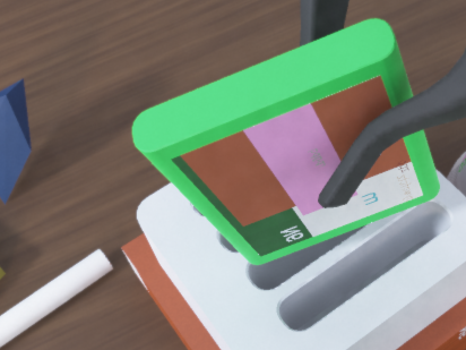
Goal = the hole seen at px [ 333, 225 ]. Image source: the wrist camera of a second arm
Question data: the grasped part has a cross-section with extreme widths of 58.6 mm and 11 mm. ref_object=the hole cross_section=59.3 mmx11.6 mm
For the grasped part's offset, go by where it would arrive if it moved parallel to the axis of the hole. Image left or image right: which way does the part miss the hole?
Image right
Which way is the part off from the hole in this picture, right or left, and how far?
Right, 2.0 mm
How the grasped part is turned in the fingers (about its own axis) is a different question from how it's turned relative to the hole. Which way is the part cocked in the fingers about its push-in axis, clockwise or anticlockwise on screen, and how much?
clockwise, 20°
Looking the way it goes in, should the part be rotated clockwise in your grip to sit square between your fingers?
No
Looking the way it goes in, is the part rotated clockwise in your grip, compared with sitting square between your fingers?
Yes
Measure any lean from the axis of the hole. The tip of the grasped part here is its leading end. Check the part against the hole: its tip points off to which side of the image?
Right
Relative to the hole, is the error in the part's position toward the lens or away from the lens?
Toward the lens
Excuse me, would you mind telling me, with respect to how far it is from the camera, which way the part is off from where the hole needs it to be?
Too near the camera
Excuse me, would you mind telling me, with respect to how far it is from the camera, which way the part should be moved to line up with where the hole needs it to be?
Farther from the camera
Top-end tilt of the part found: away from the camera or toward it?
The top end is tilted 7° toward the camera.
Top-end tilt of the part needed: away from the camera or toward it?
The top end needs tilting 7° away from the camera.
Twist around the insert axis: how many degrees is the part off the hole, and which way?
22°, clockwise
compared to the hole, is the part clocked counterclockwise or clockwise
clockwise
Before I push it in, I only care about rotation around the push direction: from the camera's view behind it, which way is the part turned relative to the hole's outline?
Clockwise
